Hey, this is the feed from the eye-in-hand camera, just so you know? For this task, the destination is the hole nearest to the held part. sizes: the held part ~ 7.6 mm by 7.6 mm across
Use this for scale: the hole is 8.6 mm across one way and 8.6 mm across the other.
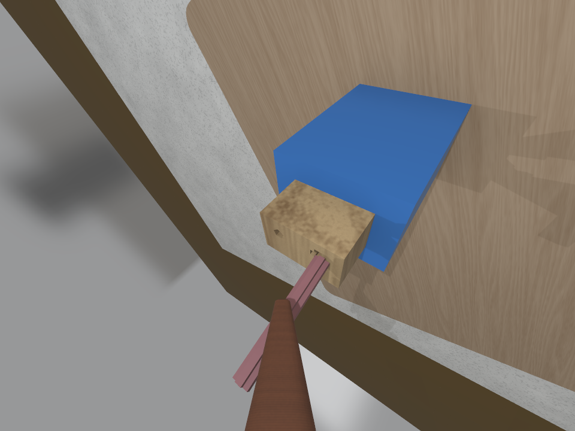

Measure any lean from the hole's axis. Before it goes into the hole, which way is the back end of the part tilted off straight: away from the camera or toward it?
The back end is tilted 9° away from the camera.
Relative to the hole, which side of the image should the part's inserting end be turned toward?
Right
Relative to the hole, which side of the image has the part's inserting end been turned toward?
Left
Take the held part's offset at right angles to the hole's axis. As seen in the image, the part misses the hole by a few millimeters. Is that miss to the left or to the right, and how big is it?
To the right, 2.8 mm
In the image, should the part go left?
Yes
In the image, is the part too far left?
No
